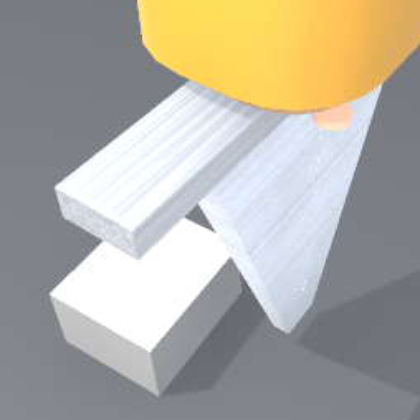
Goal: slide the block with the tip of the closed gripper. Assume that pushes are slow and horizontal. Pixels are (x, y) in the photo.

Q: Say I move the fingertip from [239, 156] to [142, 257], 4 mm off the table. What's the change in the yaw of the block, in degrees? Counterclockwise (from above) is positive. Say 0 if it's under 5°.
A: 26
